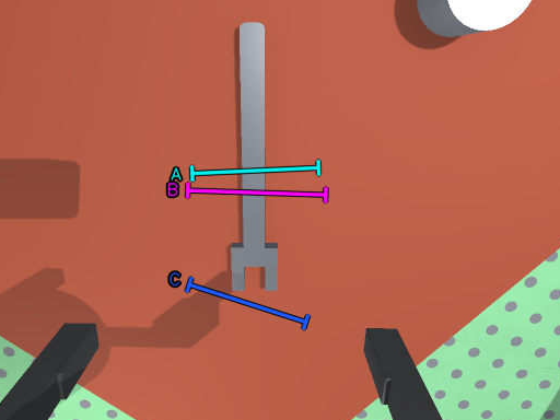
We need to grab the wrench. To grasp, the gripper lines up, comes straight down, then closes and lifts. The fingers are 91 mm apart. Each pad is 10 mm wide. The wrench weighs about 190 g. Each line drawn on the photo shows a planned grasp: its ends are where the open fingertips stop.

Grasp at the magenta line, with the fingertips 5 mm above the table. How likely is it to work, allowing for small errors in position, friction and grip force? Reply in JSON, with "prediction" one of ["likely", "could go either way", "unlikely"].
{"prediction": "likely"}
